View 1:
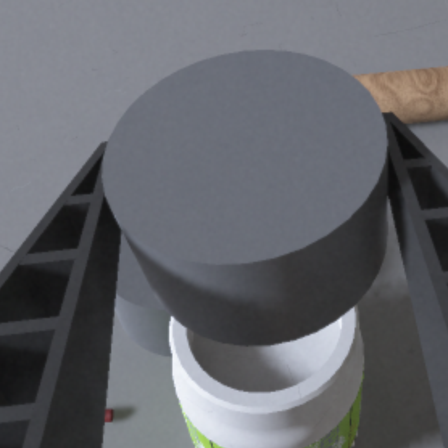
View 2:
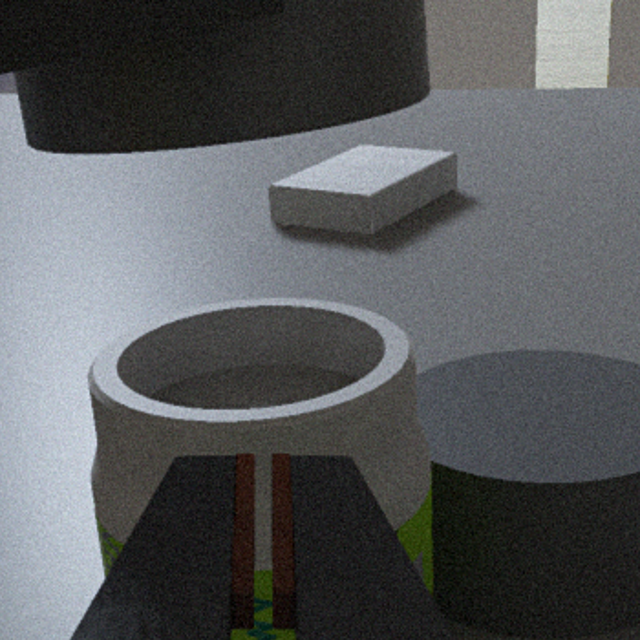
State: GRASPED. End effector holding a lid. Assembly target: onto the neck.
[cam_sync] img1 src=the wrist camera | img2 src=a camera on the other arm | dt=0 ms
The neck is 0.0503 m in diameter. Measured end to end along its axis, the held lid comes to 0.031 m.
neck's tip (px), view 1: [264, 317]
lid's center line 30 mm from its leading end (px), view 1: [244, 144]
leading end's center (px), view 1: [265, 231]
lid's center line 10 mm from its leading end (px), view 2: [218, 39]
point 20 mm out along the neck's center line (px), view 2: [239, 225]
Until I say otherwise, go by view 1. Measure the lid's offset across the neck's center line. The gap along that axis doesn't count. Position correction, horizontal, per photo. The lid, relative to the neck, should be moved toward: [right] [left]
Left
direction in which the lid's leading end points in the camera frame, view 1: [0.08, 0.69, 0.72]
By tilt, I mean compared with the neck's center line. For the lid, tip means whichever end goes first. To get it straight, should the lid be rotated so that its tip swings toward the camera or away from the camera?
Toward the camera
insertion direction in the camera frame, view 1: [0.01, 0.73, 0.68]
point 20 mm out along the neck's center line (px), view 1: [259, 274]
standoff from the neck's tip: 36 mm
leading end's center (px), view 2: [228, 115]
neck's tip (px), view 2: [250, 352]
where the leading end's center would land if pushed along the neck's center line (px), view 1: [274, 316]
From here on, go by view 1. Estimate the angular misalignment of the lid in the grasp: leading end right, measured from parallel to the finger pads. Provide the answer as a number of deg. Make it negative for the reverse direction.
3
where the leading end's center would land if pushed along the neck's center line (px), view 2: [249, 359]
